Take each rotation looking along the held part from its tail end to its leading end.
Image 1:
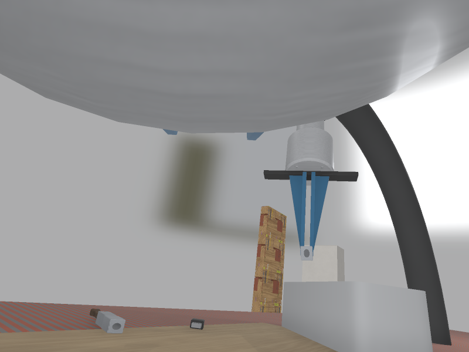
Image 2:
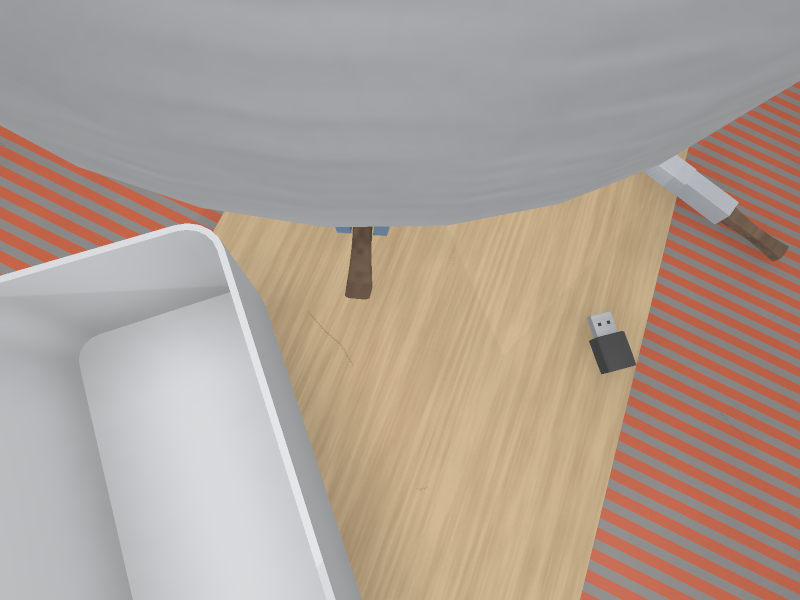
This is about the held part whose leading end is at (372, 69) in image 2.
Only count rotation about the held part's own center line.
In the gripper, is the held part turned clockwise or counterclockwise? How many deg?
4 degrees clockwise
